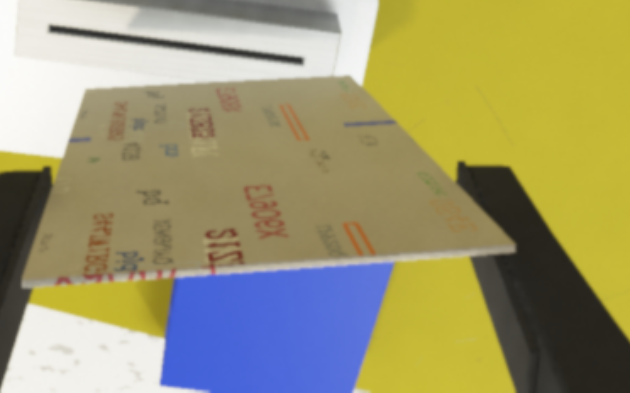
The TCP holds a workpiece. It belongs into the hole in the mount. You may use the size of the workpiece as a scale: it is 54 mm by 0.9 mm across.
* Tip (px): x=219, y=83
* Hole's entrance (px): x=176, y=45
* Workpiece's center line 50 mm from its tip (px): x=243, y=161
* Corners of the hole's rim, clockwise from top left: x=52, y=25, x=300, y=57, x=299, y=64, x=51, y=32
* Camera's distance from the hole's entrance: 19.6 cm
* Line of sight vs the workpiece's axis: 14°
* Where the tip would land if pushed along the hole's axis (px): x=221, y=57
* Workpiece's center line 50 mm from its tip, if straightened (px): x=210, y=250
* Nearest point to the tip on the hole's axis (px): x=172, y=70

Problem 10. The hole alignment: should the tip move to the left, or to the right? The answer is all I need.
Left

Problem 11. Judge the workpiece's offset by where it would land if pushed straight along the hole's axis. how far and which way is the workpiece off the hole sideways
9.7 mm right

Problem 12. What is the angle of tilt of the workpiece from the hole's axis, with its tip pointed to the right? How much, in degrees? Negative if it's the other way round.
-4

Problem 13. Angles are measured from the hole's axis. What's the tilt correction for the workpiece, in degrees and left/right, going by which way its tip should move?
4° right

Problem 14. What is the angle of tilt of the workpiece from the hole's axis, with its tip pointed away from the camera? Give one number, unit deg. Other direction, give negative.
17

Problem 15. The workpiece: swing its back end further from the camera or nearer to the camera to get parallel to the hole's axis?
Further

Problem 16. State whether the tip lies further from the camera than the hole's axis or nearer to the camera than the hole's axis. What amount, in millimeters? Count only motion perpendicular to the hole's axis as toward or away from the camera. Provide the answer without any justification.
Further, 1.9 mm

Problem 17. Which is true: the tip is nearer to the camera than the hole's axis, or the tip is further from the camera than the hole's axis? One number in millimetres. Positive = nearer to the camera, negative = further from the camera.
-1.9

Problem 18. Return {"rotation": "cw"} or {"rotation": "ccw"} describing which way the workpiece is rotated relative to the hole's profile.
{"rotation": "ccw"}
